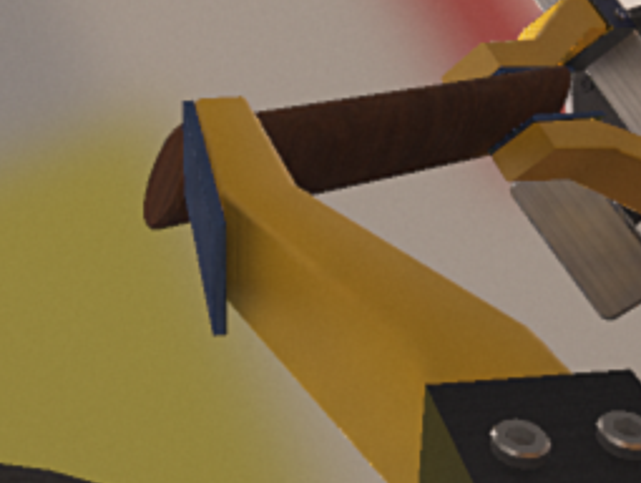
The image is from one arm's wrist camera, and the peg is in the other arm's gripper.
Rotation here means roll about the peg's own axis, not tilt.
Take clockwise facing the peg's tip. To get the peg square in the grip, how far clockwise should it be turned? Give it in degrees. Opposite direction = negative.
+15.4

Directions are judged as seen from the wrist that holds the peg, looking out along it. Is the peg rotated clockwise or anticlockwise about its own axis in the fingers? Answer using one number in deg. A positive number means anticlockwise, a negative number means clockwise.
-15.4

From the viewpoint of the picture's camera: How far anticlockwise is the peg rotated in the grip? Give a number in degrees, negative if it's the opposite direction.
+15.4
